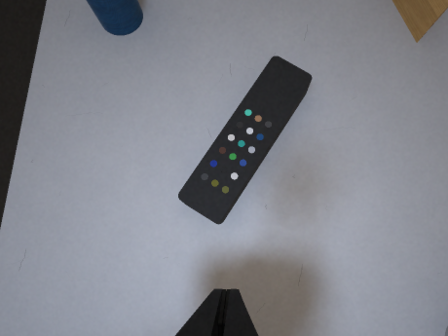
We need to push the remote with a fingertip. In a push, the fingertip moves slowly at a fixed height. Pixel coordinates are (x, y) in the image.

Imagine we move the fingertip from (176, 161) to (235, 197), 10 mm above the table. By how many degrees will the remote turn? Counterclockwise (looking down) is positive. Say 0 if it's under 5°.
32
